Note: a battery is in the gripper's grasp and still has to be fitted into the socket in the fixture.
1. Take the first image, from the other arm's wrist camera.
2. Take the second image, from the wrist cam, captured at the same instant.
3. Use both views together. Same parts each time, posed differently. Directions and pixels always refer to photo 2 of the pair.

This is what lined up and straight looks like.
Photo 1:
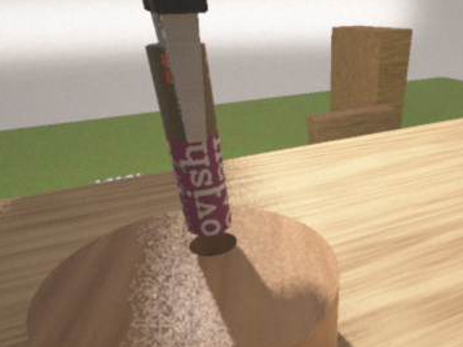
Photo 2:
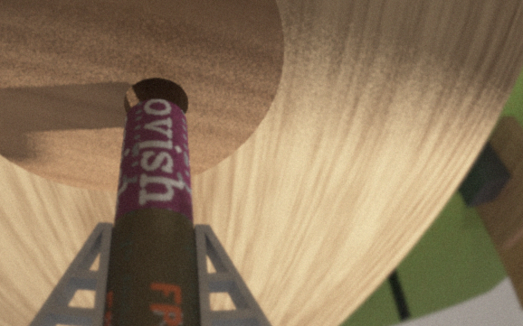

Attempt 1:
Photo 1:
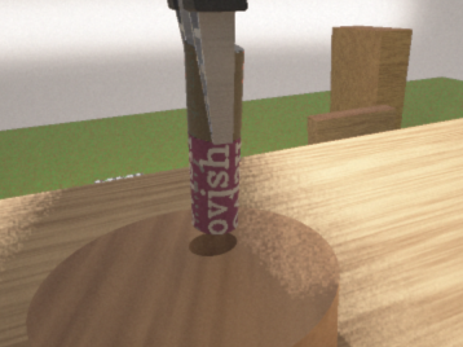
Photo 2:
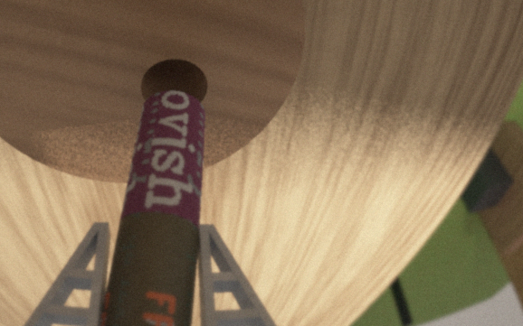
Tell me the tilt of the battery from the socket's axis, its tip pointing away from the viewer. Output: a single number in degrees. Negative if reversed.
-7

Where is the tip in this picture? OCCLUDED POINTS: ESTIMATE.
(173, 112)

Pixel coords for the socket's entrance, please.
(174, 87)
